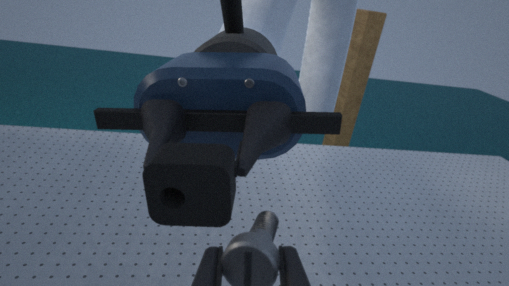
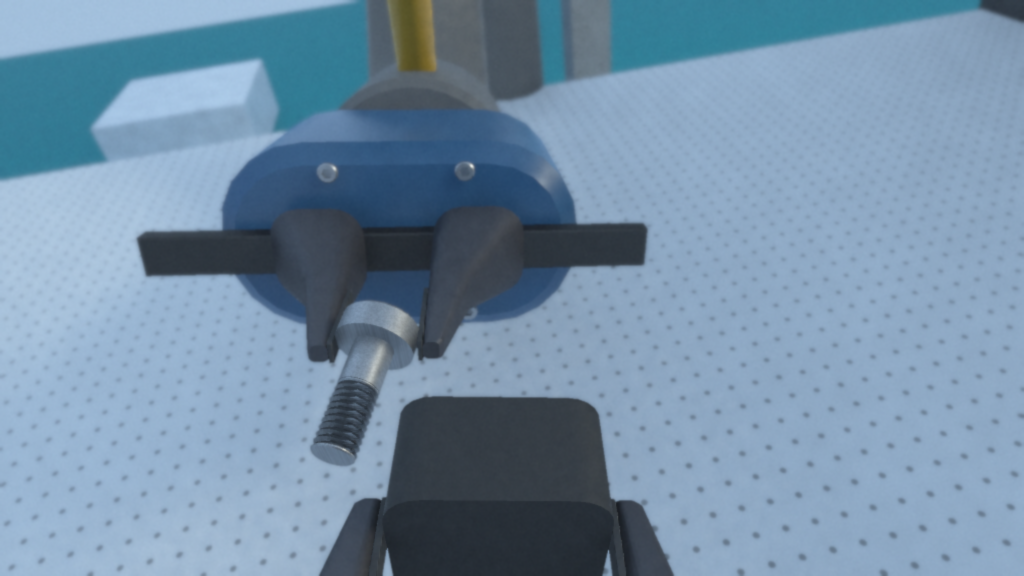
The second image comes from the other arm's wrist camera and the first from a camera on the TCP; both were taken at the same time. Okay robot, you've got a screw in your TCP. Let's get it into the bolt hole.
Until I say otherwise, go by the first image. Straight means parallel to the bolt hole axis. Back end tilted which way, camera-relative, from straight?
Toward the camera.
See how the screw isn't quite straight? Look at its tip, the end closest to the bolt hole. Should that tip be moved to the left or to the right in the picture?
Left
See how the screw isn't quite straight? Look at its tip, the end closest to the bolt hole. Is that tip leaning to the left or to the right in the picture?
Right
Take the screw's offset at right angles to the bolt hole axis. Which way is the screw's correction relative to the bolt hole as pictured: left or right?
Left
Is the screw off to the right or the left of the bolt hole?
It's off to the right.
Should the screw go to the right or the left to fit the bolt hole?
It should go to the left.
